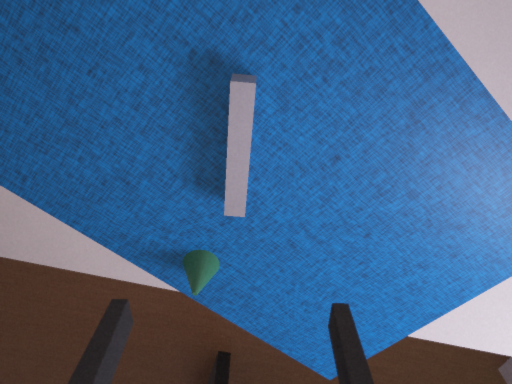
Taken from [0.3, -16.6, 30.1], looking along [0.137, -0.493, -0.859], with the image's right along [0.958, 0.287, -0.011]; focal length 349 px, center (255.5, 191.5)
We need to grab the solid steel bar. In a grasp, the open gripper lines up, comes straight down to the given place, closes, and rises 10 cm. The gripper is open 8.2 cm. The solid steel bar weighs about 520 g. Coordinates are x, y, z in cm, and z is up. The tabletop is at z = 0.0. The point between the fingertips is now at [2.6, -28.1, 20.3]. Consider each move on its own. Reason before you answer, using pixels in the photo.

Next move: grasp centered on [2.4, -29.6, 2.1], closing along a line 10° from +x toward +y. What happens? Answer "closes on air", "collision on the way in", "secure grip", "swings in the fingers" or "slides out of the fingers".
Open fingertips: [193, 151] and [285, 162]
Their height above the table: 2.1 cm
Way in: clear.
The fingers overlap it by 0.6 cm from their tips.
Width at the pads: 2.0 cm
Once gripped, the pads press on it head-on.
Weight: about 520 g
Center of mass: [239, 150], 0.3 cm horizontally from the middle of where it's gripped
The pads can hold that.
Answer: secure grip

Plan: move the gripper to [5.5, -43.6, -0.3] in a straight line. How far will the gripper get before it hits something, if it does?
Path of the gripper's tip: [230, 313] to [234, 261]
Height above the table: 20.3 cm to -0.3 cm
After 23.1 cm, a finger hits the cone at [196, 267].
Answer: About 23.1 cm

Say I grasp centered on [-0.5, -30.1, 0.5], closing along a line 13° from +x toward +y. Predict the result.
Open fingertips: [164, 142] and [253, 148]
Their height above the table: 0.5 cm
Way in: clear.
The fingers overlap it by 2.2 cm from their tips.
Width at the pads: 1.9 cm
Once gripped, the pads press on it head-on.
Weight: about 520 g
Center of mass: [239, 150], 0.1 cm horizontally from the middle of where it's gripped
The pads can hold that.
Answer: It's held firmly, and lifts cleanly.

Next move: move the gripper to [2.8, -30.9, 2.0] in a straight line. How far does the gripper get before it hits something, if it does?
Path of the gripper's tip: [230, 313] to [239, 170]
Height above the table: 20.3 cm to 2.0 cm
Nothing is in the way.
Answer: All the way

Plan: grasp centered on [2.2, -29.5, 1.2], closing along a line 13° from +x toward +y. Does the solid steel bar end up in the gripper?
Open fingertips: [192, 147] and [283, 153]
Their height above the table: 1.2 cm
Way in: clear.
The fingers overlap it by 1.5 cm from their tips.
Width at the pads: 1.9 cm
Once gripped, the pads press on it head-on.
Weight: about 520 g
Center of mass: [239, 150], 0.1 cm horizontally from the middle of where it's gripped
The pads can hold that.
Answer: Yes
